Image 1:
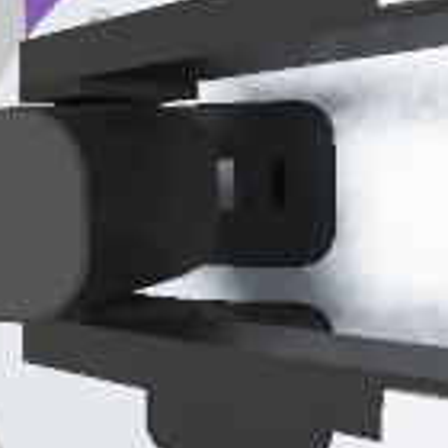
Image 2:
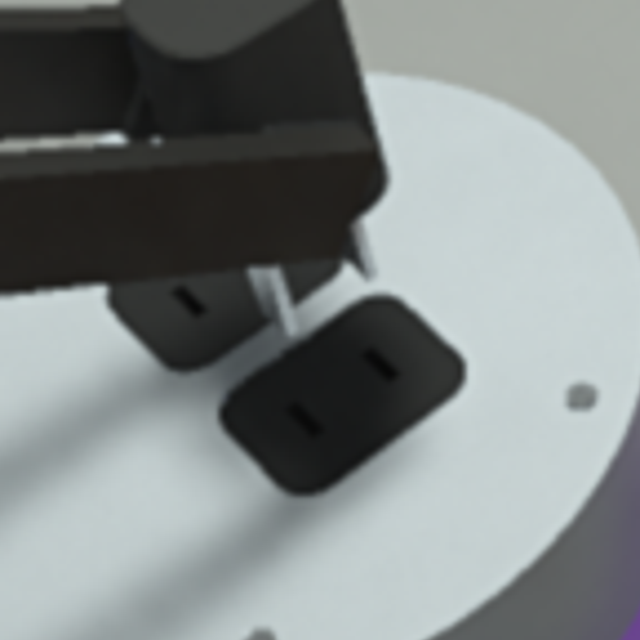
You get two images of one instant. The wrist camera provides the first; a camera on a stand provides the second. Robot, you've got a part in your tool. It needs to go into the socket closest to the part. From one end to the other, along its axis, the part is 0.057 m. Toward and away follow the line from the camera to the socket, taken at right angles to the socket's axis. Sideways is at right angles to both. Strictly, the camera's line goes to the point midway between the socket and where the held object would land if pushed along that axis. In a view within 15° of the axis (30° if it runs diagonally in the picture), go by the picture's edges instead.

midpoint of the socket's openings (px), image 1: x=238, y=184
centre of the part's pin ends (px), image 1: x=186, y=183
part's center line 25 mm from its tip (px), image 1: x=111, y=195
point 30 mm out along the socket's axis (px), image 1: x=168, y=182
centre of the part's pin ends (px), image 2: x=321, y=296
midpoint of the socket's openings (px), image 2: x=343, y=391
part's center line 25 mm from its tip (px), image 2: x=281, y=165
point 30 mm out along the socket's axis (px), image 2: x=300, y=254
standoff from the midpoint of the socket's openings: 20.2 mm
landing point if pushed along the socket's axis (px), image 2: x=349, y=386
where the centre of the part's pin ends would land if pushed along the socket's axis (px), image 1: x=231, y=184
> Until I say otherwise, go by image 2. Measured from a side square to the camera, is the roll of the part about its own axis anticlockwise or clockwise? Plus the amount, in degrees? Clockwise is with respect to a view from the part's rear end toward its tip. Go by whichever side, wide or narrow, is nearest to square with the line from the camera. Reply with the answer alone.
21° anticlockwise
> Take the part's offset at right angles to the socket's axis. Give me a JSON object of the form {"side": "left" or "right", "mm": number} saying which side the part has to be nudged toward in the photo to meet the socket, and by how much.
{"side": "left", "mm": 1.0}
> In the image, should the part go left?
Yes
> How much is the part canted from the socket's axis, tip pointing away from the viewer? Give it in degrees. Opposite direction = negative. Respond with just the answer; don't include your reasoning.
-4
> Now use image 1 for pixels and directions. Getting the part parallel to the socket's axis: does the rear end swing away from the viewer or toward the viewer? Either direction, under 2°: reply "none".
none
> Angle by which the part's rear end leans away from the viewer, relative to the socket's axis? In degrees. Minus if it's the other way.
+1
